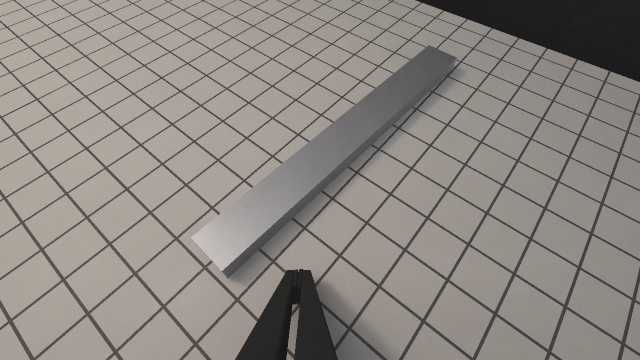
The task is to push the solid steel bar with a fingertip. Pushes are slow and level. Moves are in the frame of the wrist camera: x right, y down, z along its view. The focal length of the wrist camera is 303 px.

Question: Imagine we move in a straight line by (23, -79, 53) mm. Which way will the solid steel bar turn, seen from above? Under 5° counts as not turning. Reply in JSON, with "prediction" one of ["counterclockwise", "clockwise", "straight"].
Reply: {"prediction": "clockwise"}

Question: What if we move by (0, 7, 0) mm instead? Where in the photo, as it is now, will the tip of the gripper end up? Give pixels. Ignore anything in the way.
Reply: (299, 290)
